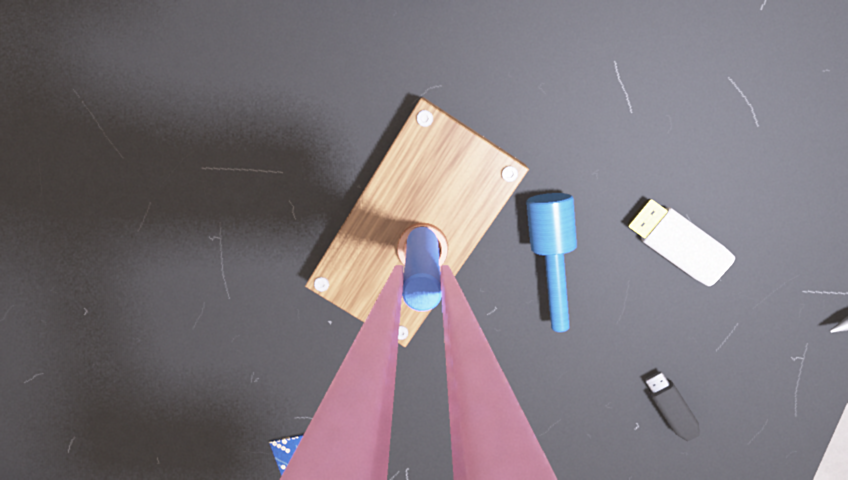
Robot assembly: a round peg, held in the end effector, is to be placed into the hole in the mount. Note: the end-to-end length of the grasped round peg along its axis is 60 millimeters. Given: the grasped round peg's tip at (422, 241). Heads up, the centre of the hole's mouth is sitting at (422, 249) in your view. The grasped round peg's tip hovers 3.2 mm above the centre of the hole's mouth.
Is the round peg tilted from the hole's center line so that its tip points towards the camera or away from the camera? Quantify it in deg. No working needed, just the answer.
away, 1 degree
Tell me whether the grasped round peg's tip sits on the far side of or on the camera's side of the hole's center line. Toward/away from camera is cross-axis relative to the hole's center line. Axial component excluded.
camera's side
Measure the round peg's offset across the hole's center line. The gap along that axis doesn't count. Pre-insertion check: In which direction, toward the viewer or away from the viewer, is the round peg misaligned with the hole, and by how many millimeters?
Toward the viewer, 4.5 mm
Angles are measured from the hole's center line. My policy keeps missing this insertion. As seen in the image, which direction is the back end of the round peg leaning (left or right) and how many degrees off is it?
Right, 4 degrees
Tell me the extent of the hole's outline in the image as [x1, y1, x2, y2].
[404, 232, 440, 267]
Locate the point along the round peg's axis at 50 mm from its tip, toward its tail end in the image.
(421, 282)
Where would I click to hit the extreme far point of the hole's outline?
(418, 266)
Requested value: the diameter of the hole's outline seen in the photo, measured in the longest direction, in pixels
37 px
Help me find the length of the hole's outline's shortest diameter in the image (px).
35 px
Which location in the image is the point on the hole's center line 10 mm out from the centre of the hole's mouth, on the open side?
(420, 257)
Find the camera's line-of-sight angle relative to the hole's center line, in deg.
17 degrees
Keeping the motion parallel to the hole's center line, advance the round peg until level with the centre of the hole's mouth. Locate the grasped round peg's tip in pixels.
(422, 239)
